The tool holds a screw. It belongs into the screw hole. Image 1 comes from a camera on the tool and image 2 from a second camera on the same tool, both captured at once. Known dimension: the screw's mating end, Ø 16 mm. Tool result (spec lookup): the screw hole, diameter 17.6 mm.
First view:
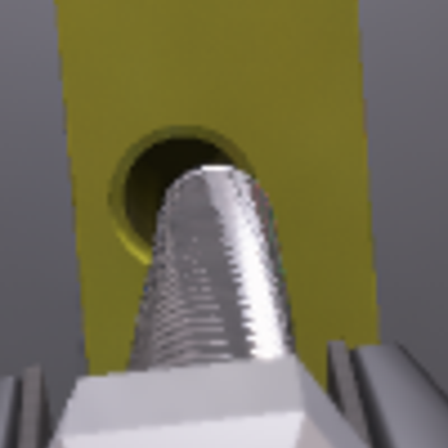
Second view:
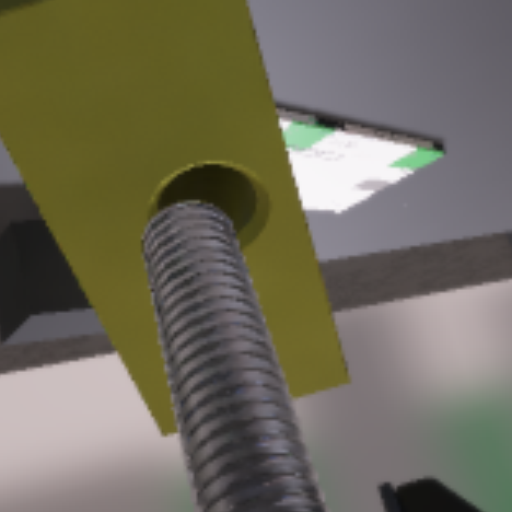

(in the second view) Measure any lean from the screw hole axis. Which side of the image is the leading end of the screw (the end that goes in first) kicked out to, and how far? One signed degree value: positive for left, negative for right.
3°
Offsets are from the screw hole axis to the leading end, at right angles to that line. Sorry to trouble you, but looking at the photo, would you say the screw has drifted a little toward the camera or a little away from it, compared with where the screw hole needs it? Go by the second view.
toward
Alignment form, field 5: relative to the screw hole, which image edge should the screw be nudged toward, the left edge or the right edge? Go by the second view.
Right edge
